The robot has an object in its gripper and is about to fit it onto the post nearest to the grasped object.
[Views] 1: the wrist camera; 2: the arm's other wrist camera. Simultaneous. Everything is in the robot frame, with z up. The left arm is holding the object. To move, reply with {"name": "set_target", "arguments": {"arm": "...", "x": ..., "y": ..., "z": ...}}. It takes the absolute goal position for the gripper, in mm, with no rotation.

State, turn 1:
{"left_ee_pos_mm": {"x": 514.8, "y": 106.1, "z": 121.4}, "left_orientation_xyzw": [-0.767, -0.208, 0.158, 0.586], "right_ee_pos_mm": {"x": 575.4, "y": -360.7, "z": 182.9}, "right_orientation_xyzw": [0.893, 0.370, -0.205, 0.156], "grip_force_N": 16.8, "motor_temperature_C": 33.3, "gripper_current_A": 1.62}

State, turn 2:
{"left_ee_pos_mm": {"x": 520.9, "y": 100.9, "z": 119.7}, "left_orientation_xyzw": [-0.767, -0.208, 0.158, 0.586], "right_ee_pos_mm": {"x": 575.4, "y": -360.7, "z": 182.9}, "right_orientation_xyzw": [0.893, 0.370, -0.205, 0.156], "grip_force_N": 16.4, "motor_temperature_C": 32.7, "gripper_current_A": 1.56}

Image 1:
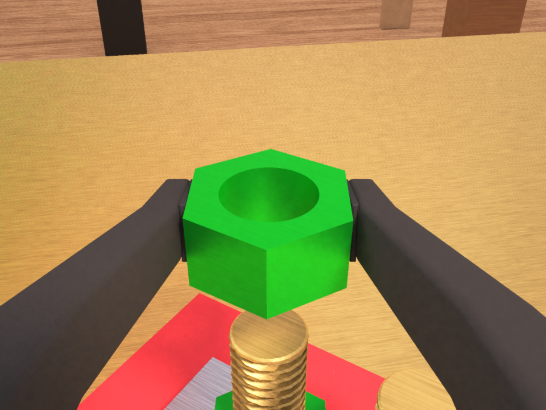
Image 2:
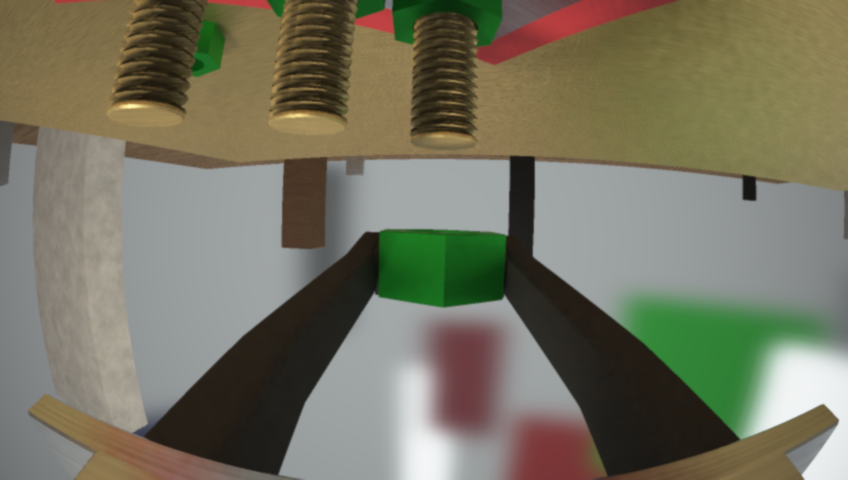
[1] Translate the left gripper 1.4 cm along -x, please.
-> {"name": "set_target", "arguments": {"arm": "left", "x": 506.9, "y": 100.9, "z": 119.7}}
